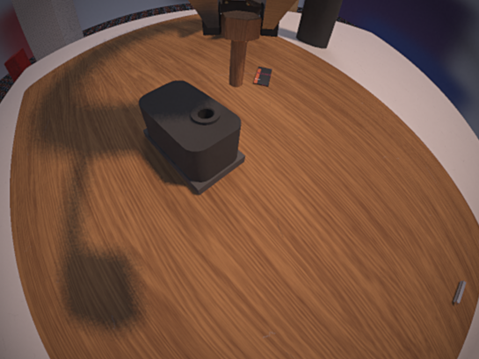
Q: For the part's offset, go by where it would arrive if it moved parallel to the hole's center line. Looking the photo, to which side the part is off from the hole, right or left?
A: Right
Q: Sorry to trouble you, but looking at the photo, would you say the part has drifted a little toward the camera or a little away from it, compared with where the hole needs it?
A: away
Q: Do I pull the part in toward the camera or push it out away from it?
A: Pull it in toward the camera, 20.5 mm.
